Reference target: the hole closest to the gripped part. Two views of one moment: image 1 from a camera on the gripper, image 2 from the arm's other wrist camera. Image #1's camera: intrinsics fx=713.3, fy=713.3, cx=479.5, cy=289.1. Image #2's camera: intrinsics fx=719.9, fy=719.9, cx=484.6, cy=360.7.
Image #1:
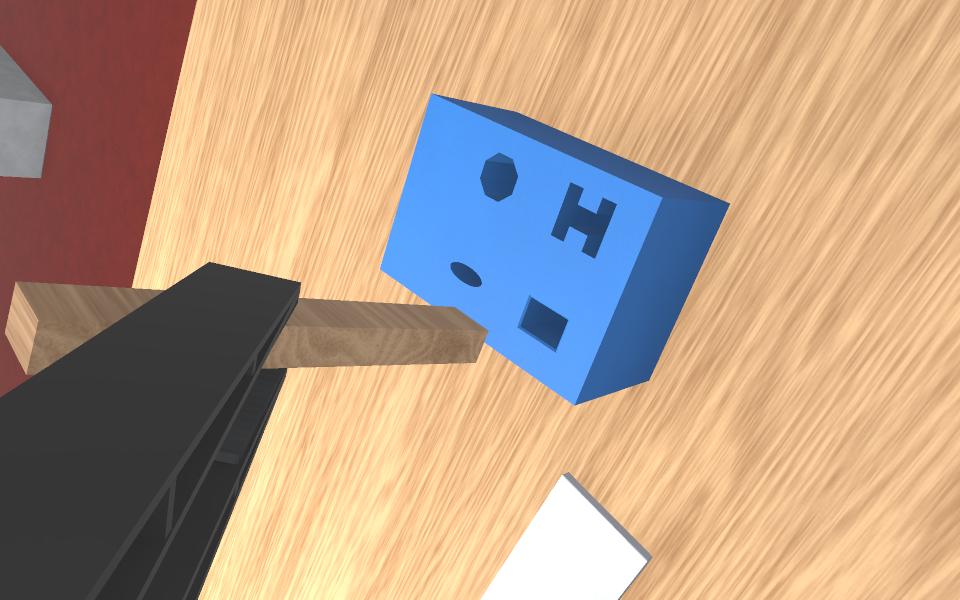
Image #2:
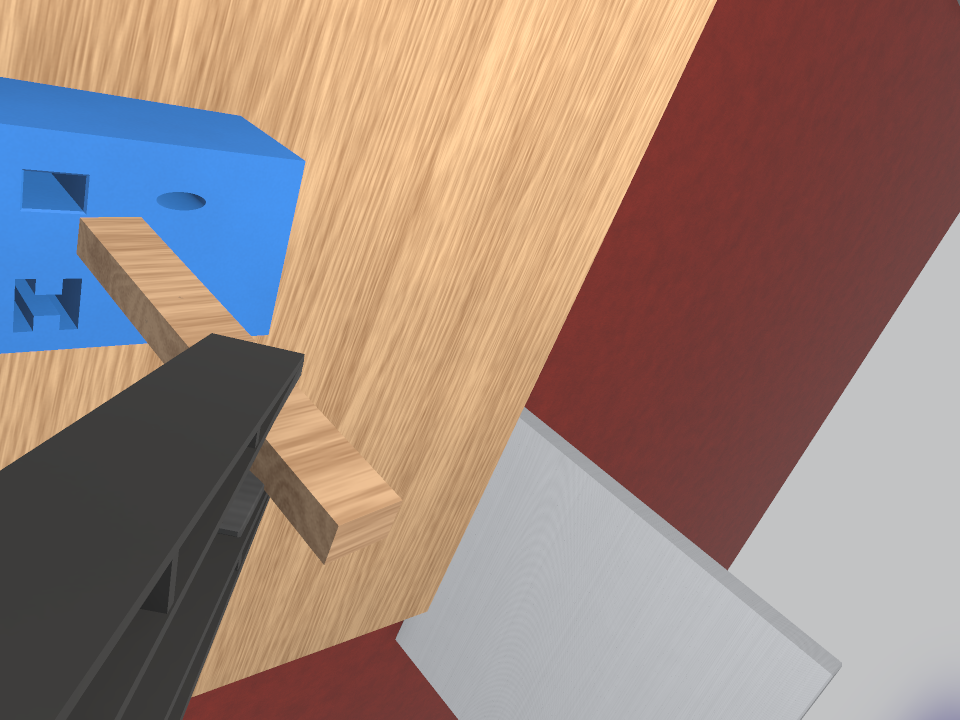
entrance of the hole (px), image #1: (542, 323)
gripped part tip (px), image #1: (465, 334)
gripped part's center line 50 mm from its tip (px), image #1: (275, 331)
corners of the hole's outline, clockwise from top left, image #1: (530, 297), (567, 320), (555, 350), (519, 326)
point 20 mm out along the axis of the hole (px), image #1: (493, 331)
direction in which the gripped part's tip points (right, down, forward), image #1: [0.67, 0.06, 0.74]
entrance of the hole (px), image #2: (55, 192)
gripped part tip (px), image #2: (109, 235)
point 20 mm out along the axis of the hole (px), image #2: (84, 228)
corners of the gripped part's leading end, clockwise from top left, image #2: (79, 217), (141, 217), (136, 251), (76, 253)
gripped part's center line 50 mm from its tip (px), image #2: (229, 375)
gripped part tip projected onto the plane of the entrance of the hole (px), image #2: (68, 187)
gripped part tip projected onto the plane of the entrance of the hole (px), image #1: (533, 323)
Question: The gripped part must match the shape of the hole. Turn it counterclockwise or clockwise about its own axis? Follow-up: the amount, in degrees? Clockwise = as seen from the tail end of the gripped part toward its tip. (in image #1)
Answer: clockwise, 1°
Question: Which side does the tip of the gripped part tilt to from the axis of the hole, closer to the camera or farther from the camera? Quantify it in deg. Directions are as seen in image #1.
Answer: closer, 1°
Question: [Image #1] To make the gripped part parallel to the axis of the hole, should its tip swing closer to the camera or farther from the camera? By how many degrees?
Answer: farther, 1°
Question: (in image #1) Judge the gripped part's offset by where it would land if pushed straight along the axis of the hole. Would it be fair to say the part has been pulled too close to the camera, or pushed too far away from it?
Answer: pushed
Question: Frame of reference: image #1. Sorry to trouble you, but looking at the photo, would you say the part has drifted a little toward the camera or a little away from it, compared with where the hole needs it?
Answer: away
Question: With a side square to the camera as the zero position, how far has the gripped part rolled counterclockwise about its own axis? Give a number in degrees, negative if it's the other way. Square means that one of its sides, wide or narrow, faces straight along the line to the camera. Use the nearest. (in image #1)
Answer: -27
